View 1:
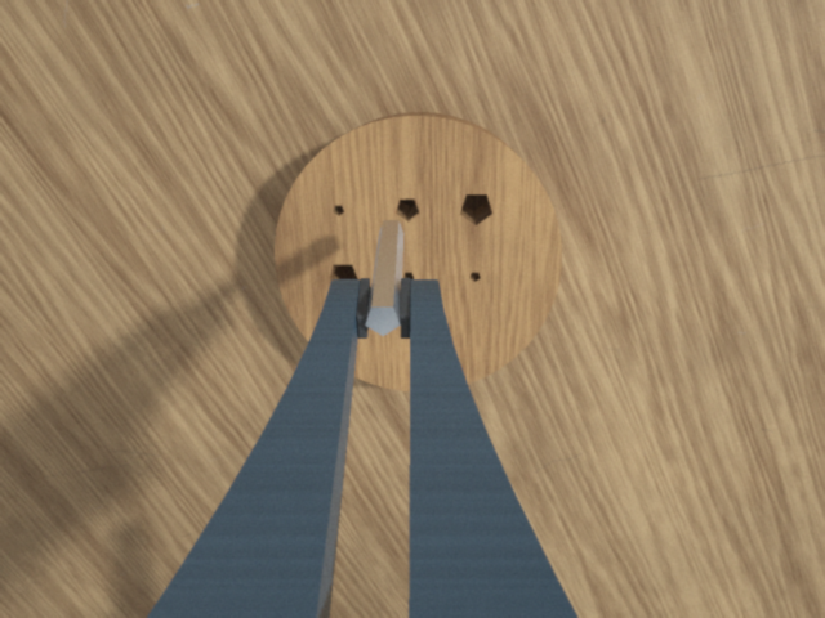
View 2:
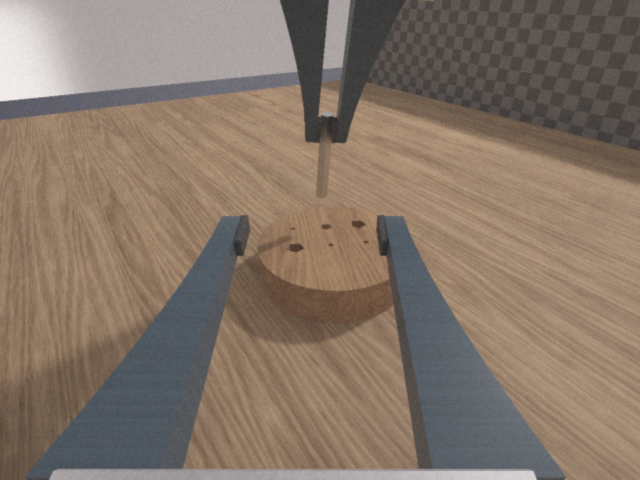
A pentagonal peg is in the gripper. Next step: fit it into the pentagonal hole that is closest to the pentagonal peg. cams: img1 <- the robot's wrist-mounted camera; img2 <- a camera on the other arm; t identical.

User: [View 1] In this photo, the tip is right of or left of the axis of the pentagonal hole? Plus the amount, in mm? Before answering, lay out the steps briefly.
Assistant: Tip at [391, 230], pentagonal hole at [407, 209]
Gap along the axis ≈ 26.2 mm
Pushed straight in, it lands at [397, 212]
Its miss has a component of 9.4 px left
Scale that way ≈ 2.78 px/mm
Offset = 9.4 / 2.78 = 3.4 mm
Final answer: 3.4 mm left
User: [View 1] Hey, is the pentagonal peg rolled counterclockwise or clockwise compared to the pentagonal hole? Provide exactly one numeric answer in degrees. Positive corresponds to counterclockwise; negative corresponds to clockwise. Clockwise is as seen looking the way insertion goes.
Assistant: -1
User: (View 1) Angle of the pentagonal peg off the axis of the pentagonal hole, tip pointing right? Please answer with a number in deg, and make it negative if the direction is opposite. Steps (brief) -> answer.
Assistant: Tip at [391, 230]
50 mm back along its center line: [384, 302]
If it were straight, that would be at [372, 282]
The difference has a component of 11.2 px right
At about 4.21 px/mm, that's 11.2 / 4.21 = 2.7 mm
Its tail end leans asin(2.7 / 50) = 3° that way, so its tip points left
Final answer: -3
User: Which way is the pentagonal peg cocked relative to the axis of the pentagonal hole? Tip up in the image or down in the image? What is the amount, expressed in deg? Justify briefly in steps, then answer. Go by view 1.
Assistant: Tip at [391, 230]
50 mm back along its center line: [384, 302]
If it were straight, that would be at [372, 282]
The difference has a component of 21.0 px down in the image
At about 3.97 px/mm, that's 21.0 / 3.97 = 5.3 mm
Its tail end leans asin(5.3 / 50) = 6° that way, so its tip points up in the image
Final answer: 6° up
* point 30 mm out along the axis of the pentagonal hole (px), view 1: [400, 229]
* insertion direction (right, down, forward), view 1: [0.05, -0.37, 0.93]
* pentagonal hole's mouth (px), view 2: [325, 226]
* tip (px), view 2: [321, 195]
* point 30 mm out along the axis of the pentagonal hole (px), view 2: [325, 189]
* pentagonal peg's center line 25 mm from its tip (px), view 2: [323, 163]
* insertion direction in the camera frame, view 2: [-0.01, 0.85, 0.53]
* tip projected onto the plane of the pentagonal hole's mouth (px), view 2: [321, 227]
